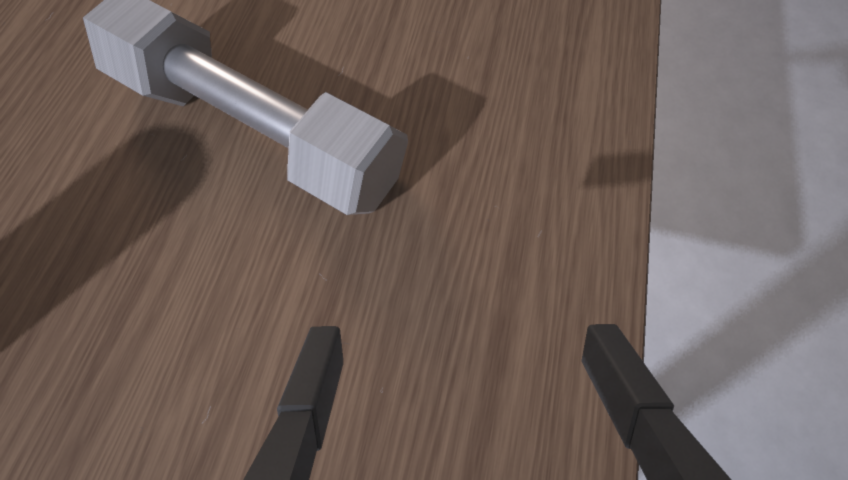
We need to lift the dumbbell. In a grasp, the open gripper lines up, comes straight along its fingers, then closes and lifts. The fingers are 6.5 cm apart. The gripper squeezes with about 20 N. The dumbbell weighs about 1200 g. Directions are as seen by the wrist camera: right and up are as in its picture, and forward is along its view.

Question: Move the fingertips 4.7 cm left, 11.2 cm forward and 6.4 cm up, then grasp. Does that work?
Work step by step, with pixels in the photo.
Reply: Open fingertips: (295, 173) and (416, 172)
Their height above the table: 2.3 cm
Way in: a finger hits the dumbbell at (289, 166).
Answer: No.

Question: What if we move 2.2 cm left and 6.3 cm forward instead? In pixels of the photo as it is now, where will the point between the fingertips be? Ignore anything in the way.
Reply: (397, 307)

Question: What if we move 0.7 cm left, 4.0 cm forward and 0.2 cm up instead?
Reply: (434, 311)

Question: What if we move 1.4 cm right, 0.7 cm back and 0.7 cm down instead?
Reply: (519, 377)

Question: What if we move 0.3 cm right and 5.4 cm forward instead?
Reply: (458, 310)
